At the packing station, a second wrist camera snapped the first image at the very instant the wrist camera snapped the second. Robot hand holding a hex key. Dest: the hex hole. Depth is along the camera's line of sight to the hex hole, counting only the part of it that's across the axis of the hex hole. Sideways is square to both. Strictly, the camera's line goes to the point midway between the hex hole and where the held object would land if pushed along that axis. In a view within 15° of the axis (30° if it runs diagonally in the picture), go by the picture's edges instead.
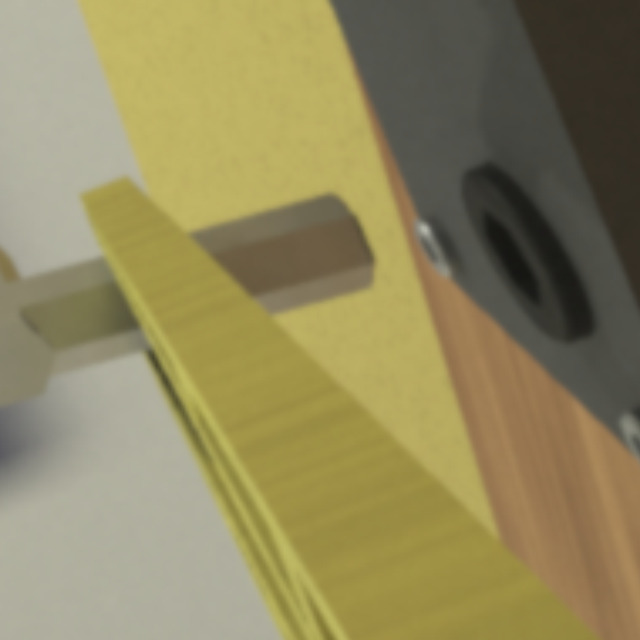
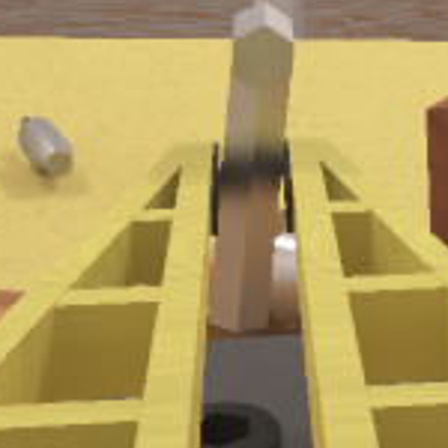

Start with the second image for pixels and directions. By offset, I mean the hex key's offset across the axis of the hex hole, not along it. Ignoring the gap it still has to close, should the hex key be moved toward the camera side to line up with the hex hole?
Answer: Yes

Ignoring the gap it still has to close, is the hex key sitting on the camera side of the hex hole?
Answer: No

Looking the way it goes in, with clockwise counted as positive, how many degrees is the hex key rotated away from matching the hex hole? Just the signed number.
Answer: +4

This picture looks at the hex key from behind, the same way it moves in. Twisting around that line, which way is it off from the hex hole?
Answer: Clockwise.

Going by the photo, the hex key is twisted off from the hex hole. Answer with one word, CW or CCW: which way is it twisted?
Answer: CW

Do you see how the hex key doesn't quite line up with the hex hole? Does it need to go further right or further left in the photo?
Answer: It needs to go further left.

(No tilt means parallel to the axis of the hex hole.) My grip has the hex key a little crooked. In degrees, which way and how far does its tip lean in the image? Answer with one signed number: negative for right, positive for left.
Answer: 6°
